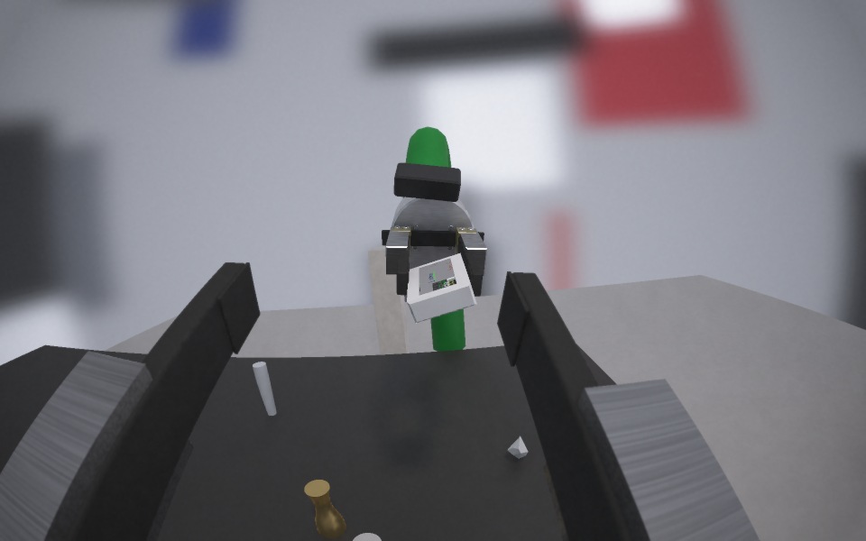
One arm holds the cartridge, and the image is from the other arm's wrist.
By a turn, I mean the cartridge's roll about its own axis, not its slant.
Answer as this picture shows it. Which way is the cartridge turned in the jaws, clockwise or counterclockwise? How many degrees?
Counterclockwise, 20°
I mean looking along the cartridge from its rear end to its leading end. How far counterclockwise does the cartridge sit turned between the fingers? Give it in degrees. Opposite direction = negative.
-20
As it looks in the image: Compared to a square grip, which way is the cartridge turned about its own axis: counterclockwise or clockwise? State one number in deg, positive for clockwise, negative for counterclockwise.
-20
